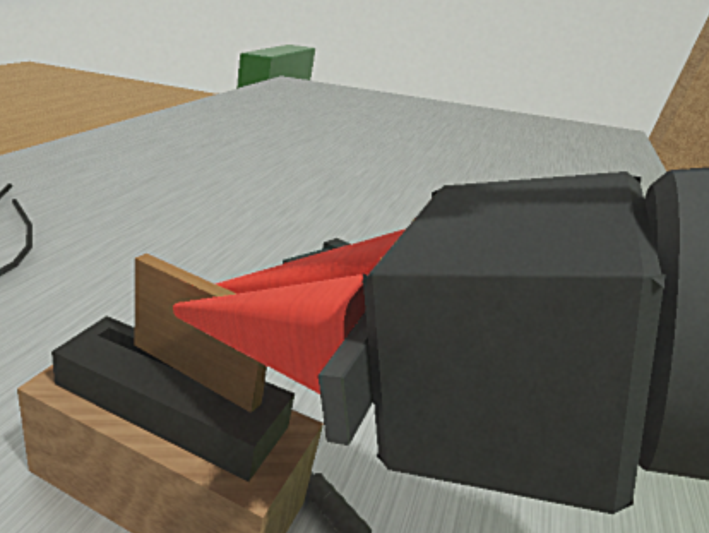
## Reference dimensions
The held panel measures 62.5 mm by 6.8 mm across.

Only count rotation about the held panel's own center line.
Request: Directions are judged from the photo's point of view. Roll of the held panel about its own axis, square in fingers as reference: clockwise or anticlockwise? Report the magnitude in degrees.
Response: Clockwise, 9°
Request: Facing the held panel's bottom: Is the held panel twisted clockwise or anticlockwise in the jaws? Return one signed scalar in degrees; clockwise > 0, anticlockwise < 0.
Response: -9
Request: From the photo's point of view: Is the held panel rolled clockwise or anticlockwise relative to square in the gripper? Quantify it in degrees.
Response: Clockwise, 9°
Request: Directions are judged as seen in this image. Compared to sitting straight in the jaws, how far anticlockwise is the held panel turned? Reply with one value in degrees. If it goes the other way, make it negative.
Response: -9
